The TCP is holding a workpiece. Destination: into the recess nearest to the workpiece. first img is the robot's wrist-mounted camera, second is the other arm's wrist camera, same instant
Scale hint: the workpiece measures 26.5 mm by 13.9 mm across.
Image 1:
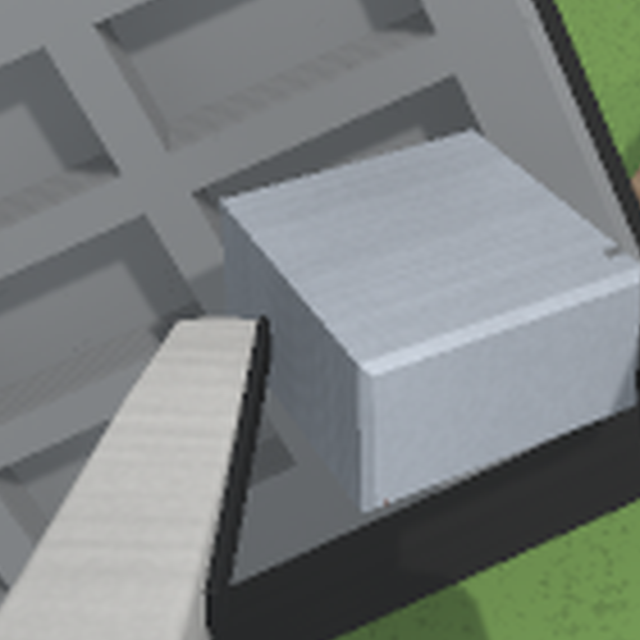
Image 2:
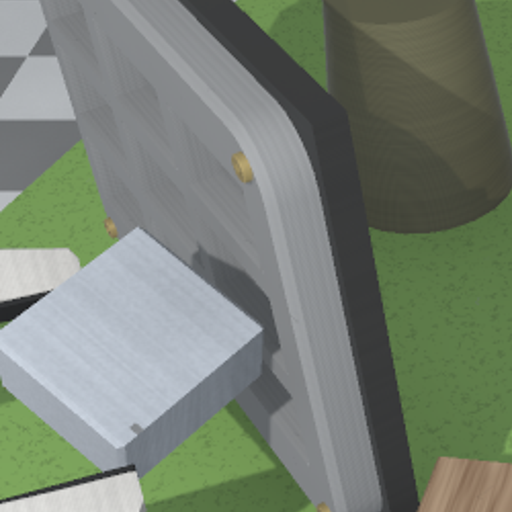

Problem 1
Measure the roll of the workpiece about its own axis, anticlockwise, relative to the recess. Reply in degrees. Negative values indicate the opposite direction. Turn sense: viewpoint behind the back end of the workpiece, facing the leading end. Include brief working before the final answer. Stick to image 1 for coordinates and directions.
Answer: Across its leading end, its midline runs from (229, 259) to (461, 190)
Matched to the recess, that would run from (241, 301) to (453, 150)
So it's rolled about 23° clockwise
Final answer: -23
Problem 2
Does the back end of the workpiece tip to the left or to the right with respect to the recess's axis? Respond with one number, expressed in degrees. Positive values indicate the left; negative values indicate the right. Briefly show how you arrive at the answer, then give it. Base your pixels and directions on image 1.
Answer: Leading end at (350, 223)
20 mm back along its center line: (454, 331)
If it were straight, that would be at (379, 357)
The difference has a component of 79.2 px to the right
At about 11.83 px/mm, that's 79.2 / 11.83 = 6.7 mm
Its back end leans asin(6.7 / 20) = 20° that way, so its leading end points to the left
Final answer: -20
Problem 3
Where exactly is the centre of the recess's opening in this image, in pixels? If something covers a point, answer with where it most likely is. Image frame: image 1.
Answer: (354, 193)
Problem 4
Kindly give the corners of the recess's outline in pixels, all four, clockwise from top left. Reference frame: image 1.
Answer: (190, 192), (455, 73), (511, 194), (258, 308)
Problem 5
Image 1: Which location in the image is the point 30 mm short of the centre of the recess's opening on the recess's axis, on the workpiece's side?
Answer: (400, 393)
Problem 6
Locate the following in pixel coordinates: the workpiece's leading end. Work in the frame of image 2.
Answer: (204, 298)
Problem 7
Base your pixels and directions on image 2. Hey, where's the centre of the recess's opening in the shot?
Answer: (241, 291)
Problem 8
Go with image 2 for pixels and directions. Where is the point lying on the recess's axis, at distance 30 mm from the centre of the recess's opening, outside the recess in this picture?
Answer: (57, 367)
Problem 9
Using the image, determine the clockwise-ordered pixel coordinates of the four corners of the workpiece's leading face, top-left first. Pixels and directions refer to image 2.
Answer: (145, 229), (263, 325), (261, 365), (148, 273)
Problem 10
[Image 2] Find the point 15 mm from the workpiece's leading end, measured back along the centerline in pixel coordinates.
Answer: (131, 356)
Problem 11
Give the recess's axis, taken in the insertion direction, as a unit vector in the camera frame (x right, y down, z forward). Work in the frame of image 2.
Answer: [0.82, -0.39, 0.42]
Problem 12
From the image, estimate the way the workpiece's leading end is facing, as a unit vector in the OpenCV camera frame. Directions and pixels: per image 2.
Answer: [0.59, -0.60, 0.55]
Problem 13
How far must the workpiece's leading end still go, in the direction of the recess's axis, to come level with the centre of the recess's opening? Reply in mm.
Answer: 5.7 mm
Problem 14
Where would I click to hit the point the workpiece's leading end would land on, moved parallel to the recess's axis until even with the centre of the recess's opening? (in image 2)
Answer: (237, 284)
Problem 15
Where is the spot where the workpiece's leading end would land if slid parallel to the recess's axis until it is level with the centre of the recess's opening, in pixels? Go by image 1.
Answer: (343, 191)
